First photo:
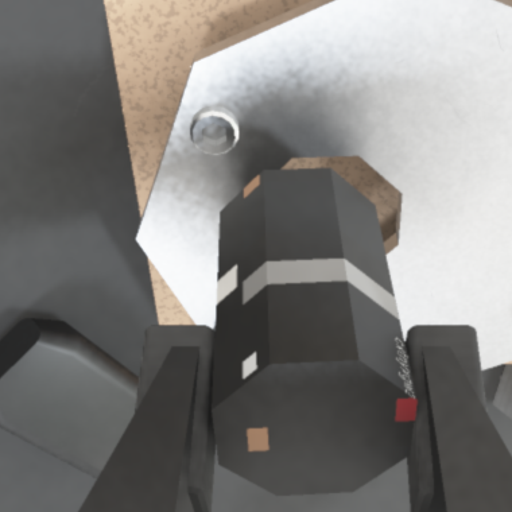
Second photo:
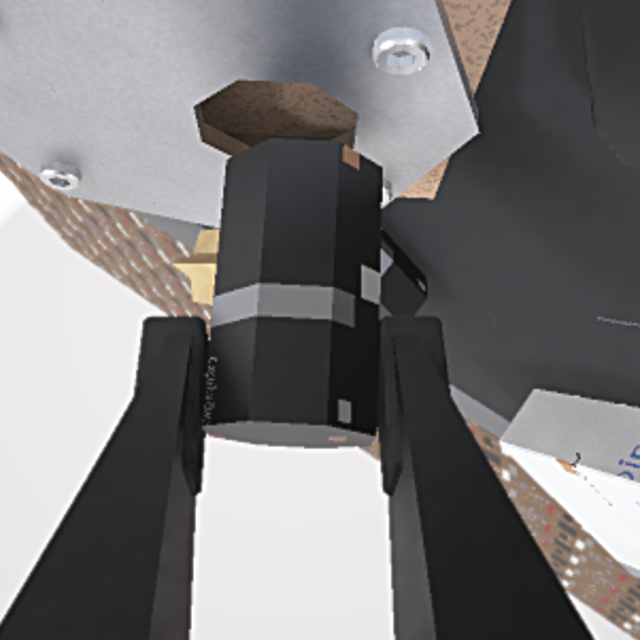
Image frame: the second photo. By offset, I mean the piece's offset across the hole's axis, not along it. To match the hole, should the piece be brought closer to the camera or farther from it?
Closer
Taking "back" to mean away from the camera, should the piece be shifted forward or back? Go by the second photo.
forward
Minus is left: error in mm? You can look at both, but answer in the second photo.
4.6 mm
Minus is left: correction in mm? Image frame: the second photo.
-4.6 mm
